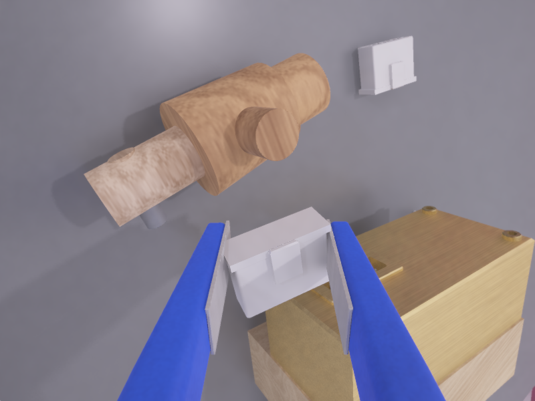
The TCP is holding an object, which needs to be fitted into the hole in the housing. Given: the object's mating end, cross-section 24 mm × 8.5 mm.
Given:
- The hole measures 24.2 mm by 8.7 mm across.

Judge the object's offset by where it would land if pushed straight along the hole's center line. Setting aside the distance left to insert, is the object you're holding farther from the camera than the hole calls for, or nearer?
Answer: Nearer

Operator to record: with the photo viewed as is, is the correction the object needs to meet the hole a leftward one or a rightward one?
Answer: Rightward

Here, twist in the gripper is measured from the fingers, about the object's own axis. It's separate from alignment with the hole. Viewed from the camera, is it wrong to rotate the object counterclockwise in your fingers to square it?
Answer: Yes

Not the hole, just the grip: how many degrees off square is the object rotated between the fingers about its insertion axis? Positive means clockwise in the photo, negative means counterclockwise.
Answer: -25.3°

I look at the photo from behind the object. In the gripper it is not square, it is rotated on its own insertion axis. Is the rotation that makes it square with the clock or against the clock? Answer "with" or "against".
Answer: with

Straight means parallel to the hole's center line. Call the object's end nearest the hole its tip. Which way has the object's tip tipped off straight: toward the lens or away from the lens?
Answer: Away from the lens, by 12.6°.

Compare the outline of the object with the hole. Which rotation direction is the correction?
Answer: Counterclockwise

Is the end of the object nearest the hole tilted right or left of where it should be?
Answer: right

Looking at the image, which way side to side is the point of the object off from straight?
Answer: Right
